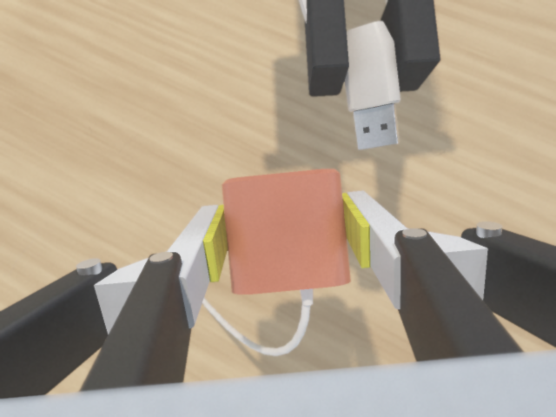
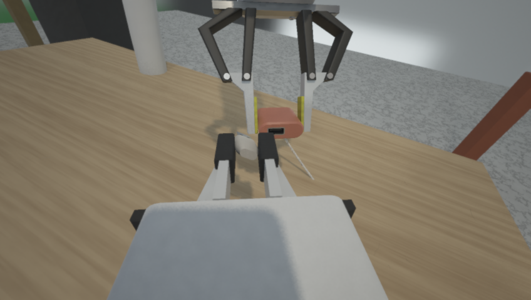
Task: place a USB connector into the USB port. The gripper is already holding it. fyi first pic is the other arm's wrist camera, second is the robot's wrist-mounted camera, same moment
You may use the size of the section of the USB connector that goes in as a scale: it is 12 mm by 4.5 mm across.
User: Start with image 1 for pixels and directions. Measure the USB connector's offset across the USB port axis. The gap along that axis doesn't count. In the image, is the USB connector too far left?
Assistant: No
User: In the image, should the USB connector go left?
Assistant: Yes
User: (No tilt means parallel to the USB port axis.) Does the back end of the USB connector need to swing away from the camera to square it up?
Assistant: Yes
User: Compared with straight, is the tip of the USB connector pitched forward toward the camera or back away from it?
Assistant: The tip is pitched back away from the camera.
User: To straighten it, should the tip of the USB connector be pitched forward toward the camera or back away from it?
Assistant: The tip should be pitched forward toward the camera.
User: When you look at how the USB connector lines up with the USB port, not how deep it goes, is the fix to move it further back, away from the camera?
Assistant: No
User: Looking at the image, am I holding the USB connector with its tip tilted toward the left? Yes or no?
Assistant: No
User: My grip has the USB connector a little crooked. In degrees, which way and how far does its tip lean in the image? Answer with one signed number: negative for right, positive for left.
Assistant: -2°
